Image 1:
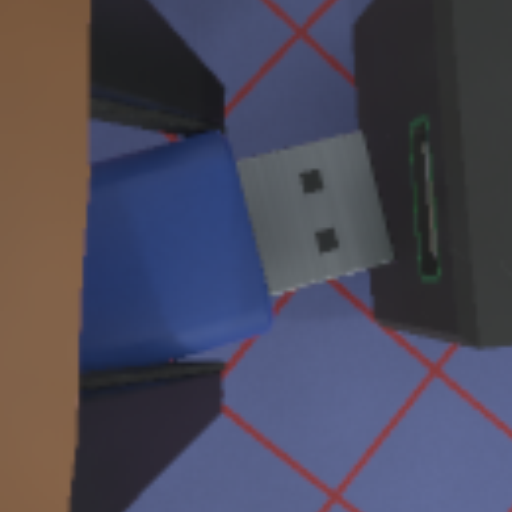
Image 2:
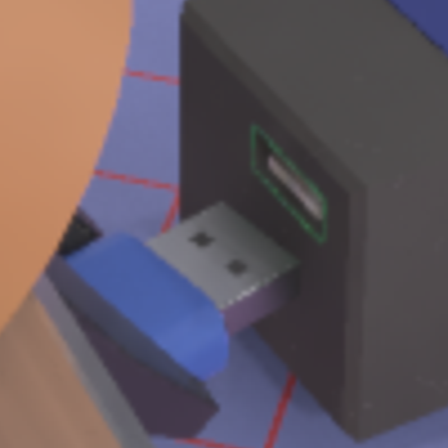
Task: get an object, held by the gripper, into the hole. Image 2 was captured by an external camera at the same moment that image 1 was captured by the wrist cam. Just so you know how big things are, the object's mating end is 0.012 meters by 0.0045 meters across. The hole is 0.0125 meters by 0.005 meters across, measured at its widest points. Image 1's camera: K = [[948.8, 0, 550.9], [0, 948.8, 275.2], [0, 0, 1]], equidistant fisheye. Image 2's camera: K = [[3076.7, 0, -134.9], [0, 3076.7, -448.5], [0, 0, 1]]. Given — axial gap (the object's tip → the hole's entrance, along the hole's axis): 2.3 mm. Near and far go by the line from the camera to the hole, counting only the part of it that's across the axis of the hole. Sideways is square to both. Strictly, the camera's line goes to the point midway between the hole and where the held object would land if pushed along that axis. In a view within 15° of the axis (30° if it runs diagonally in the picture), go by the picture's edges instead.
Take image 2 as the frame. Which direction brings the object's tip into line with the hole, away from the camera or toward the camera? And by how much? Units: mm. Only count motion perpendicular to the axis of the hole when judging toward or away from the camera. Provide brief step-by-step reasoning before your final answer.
Image 2: tip at (261, 247), hole at (287, 182)
Image 1: tip at (375, 197), hole at (423, 199)
Let g be the gap along the axis, d the offset away from image 2's camera, and s the offset downward in image 2
s ≈ 5.0 mm
In image 2 it looks 4.8 mm out along the axis: 0.91 g + 0.42 d = 4.8
In image 1 it looks -0.6 mm across the axis (down is positive): -0.66 d + 0.75 s = -0.6
Solving: g = 2.2 mm, d = 6.6 mm
So: toward, 6.6 mm

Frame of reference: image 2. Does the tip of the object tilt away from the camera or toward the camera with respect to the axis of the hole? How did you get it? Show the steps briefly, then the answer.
If it were straight, the object would be seen about 66° from end-on
It's seen about 59° from end-on
Its back end leans 66 - 59 = 7° toward the camera, so its tip points away from the camera
So: away

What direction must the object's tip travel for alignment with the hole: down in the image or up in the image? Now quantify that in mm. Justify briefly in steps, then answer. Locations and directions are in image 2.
Tip at (261, 247), hole at (287, 182)
Gap along the axis ≈ 2.3 mm
Pushed straight in, it lands at (280, 240)
Its miss has a component of 51.2 px down in the image
Scale that way ≈ 10.3 px/mm
Offset = 51.2 / 10.3 = 5.0 mm
So: up, 5.0 mm

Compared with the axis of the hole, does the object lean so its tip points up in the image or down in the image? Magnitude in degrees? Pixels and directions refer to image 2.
up, 7 deg

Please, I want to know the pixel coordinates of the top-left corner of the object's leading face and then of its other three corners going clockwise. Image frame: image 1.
(354, 136), (364, 129), (397, 260), (385, 261)

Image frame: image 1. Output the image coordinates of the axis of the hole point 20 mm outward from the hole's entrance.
(180, 218)

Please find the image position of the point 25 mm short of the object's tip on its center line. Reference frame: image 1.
(105, 269)

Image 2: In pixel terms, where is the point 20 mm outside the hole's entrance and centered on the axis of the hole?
(112, 248)

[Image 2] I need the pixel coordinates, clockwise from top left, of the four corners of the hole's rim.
(254, 127), (322, 199), (321, 239), (253, 166)

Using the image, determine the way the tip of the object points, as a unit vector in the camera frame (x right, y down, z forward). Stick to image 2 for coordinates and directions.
[0.81, -0.30, 0.50]

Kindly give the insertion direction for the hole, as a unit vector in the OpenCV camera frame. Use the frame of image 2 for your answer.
[0.90, -0.24, 0.36]

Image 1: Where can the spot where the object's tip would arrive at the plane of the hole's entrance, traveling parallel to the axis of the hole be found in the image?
(399, 195)
